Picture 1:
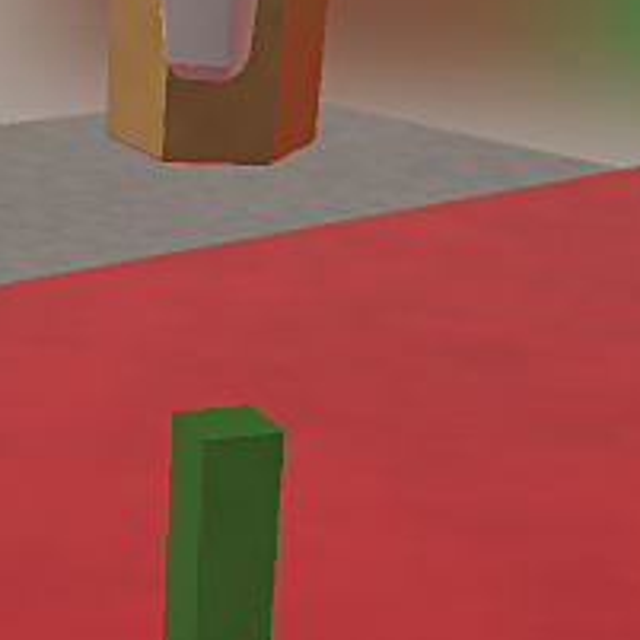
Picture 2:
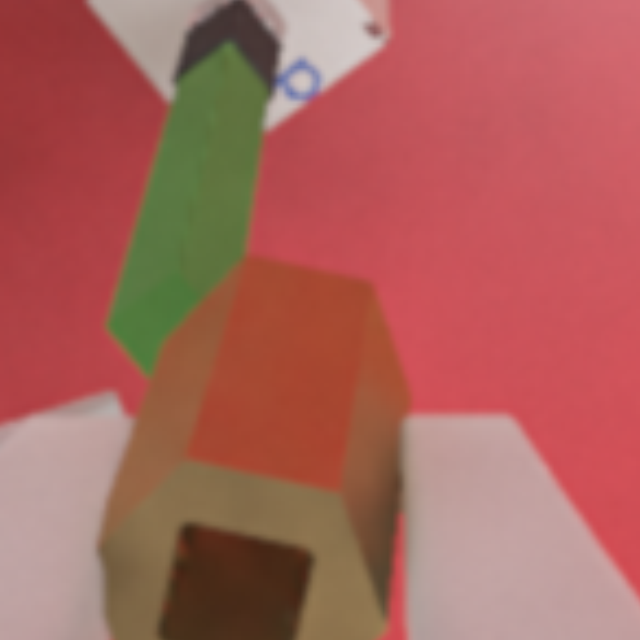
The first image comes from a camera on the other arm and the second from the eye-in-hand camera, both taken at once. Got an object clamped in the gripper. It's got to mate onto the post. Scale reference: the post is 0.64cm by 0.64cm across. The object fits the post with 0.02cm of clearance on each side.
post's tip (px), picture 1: (227, 421)
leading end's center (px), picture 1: (210, 140)
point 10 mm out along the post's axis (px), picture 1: (235, 284)
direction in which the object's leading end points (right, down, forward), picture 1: [-0.04, 0.88, 0.46]
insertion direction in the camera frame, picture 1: [-0.03, 0.91, 0.41]
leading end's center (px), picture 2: (288, 366)
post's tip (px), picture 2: (169, 333)
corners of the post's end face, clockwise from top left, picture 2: (102, 324), (177, 269), (236, 341), (161, 395)
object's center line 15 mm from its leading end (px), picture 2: (264, 470)
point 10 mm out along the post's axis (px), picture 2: (157, 386)
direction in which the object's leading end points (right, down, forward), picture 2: [0.06, -0.24, 0.97]
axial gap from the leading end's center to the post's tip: 1.80 cm
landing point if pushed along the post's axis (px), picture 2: (296, 271)
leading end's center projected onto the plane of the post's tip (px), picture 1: (198, 380)

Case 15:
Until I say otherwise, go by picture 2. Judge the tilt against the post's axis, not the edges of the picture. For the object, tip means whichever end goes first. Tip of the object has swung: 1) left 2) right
2

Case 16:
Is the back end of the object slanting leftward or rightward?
It slants leftward.

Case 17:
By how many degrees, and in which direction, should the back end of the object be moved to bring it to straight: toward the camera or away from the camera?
2°, toward the camera

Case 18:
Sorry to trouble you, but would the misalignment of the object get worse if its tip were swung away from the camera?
No

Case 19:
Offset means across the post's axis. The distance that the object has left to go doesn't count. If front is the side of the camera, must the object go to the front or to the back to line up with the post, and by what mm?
To the back, 5.6 mm.

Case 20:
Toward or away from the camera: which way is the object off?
Toward the camera
